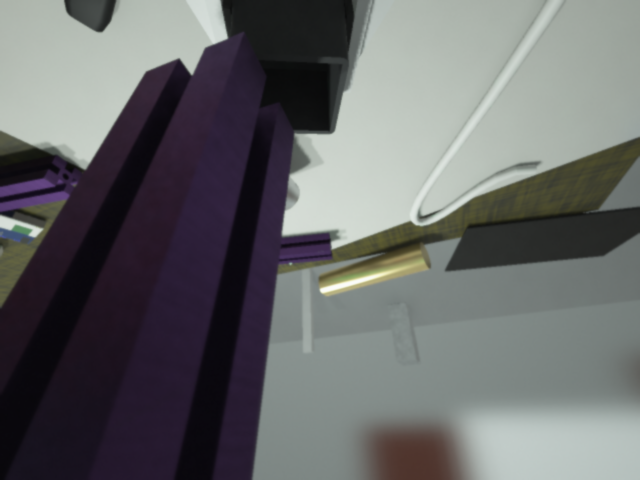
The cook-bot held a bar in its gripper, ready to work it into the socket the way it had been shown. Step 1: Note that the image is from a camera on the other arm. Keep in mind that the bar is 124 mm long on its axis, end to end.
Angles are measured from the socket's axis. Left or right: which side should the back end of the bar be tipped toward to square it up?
Right
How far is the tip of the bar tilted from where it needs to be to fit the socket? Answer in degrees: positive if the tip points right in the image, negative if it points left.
+7°
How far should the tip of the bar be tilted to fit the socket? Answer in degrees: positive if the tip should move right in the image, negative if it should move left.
-7°
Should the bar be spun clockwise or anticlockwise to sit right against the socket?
clockwise
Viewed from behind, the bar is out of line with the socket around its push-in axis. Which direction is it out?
Counterclockwise
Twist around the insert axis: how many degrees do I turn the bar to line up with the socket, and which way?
24°, clockwise
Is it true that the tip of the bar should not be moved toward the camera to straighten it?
No
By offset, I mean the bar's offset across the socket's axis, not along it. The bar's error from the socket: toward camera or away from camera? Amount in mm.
Toward camera, 4.8 mm.
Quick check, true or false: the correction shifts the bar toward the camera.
False
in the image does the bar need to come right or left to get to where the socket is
right
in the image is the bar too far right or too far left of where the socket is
too far left
